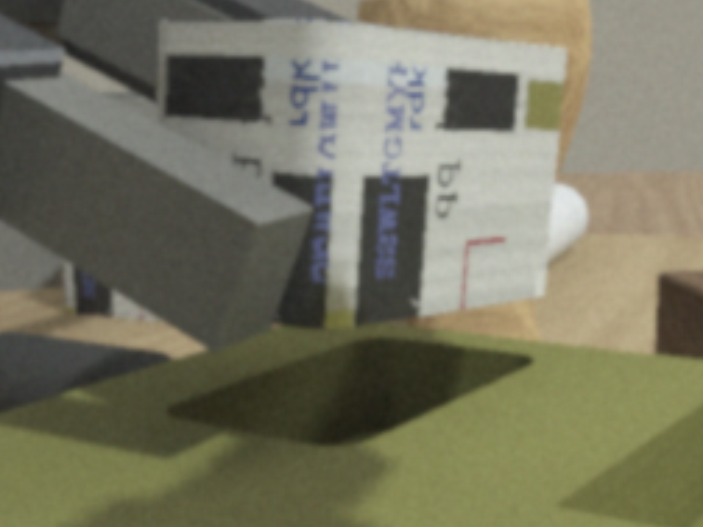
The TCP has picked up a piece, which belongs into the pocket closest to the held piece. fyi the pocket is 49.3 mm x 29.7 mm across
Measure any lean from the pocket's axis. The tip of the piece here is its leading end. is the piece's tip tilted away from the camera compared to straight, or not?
no
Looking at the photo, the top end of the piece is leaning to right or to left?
right
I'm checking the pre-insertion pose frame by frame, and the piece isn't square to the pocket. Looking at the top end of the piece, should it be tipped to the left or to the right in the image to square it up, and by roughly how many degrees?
To the left, about 5°
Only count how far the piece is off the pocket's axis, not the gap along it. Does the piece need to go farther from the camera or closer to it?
Farther from the camera, by 5.1 mm.
